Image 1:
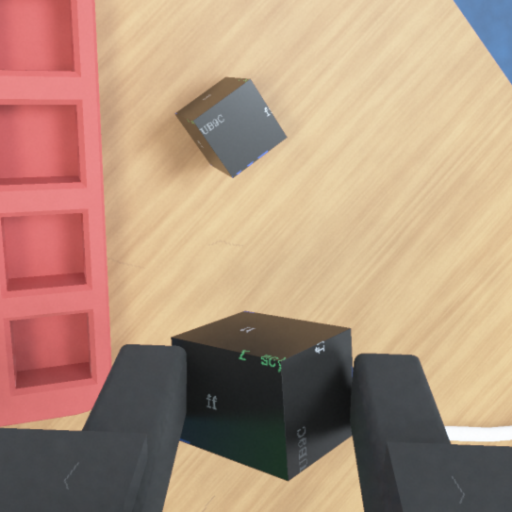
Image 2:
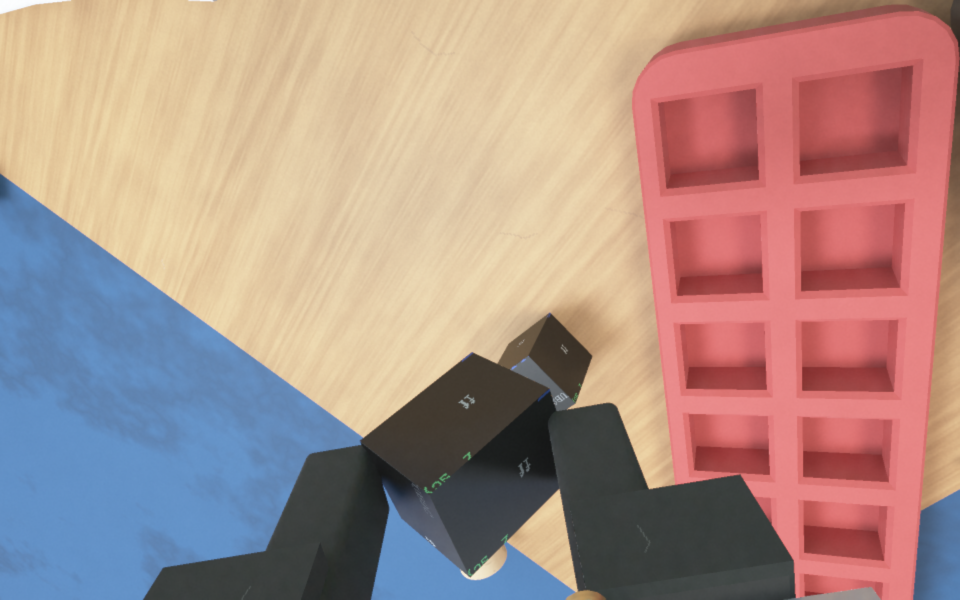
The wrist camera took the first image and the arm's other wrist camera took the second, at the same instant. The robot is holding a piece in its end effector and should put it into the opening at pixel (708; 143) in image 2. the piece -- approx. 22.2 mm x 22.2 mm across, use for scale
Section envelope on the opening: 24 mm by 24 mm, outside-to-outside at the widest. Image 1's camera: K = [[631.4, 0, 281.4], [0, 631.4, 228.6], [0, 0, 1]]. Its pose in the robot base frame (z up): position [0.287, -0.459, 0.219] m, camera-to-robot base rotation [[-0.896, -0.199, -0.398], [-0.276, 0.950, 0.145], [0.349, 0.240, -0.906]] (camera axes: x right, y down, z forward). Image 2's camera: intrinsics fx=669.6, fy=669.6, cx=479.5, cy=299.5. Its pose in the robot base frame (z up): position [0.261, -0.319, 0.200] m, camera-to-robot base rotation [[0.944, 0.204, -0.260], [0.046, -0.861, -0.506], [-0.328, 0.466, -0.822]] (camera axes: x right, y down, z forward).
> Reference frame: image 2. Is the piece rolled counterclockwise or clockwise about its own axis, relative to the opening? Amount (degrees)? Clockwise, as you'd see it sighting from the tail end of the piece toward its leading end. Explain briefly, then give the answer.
Across its leading end, its midline runs from (487, 391) to (563, 431)
Matched to the opening, that would run from (487, 391) to (563, 431)
So it's rolled about 0°
=> 0 deg

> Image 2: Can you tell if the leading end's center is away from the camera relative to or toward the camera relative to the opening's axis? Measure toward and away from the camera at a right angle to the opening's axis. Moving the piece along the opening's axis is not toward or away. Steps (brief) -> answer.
Image 2: leading end at (523, 410), opening at (708, 143)
Image 1: leading end at (213, 372), opening at (52, 352)
Let g be the gap along the axis, d the offset away from image 2's camera, and s the offset to the right in image 2
s ≈ -19.3 mm
In image 2 it looks 54.8 mm out along the axis: 0.27 g + 0.95 d + 0.18 s = 54.8
In image 1 it looks 7.9 mm out along the axis: 0.41 g - 0.84 d - 0.35 s = 7.9
Solving: g = 81.2 mm, d = 38.3 mm
=> Away

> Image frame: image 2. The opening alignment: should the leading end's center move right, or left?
Right

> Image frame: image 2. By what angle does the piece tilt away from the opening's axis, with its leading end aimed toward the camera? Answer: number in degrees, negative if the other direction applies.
21

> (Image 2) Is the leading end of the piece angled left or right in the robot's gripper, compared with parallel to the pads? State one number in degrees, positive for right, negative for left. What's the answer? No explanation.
50

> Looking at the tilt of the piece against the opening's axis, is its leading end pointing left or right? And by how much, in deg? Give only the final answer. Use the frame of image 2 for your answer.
Right, 24 deg

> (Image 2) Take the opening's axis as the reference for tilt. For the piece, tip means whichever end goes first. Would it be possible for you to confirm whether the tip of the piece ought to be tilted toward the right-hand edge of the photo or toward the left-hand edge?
It ought to be tilted toward the left-hand edge.
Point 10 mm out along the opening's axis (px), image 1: (52, 365)
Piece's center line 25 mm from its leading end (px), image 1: (305, 396)
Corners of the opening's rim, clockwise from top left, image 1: (9, 322), (88, 314), (92, 380), (15, 391)
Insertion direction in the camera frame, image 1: [-0.35, -0.24, 0.91]
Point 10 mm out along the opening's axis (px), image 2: (706, 153)
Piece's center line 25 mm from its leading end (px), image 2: (429, 493)
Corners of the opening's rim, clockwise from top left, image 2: (657, 104), (755, 89), (759, 181), (665, 190)
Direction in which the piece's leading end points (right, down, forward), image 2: [0.72, -0.54, 0.45]
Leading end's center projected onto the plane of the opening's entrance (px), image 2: (597, 247)
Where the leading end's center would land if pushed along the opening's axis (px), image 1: (152, 263)
